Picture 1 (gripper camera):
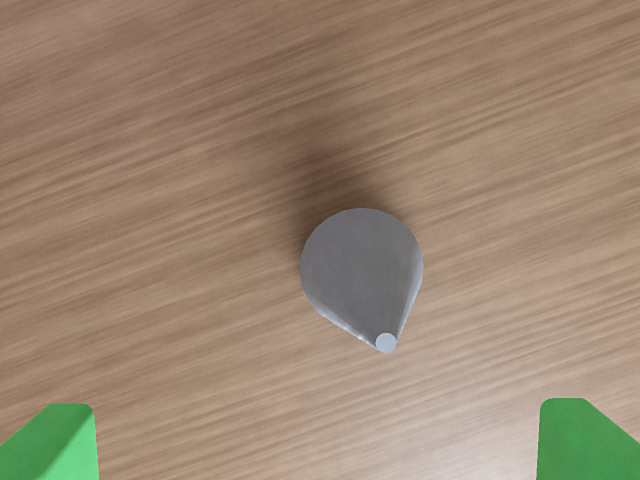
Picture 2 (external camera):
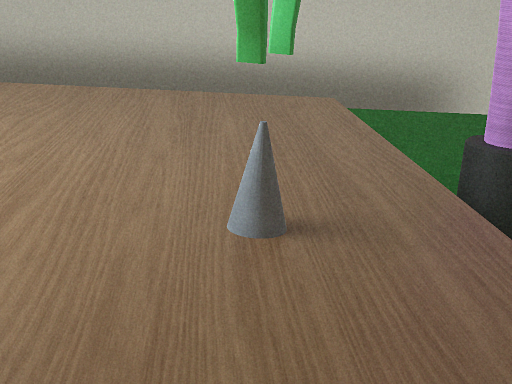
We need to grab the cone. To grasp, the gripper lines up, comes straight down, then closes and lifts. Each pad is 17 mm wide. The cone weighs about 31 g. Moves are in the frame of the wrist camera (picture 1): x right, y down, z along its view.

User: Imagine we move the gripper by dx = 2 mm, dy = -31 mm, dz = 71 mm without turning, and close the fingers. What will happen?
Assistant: A finger catches its edge, and pushes it aside.

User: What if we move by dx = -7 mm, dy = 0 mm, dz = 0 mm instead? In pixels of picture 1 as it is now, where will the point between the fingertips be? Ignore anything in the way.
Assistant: [273, 452]
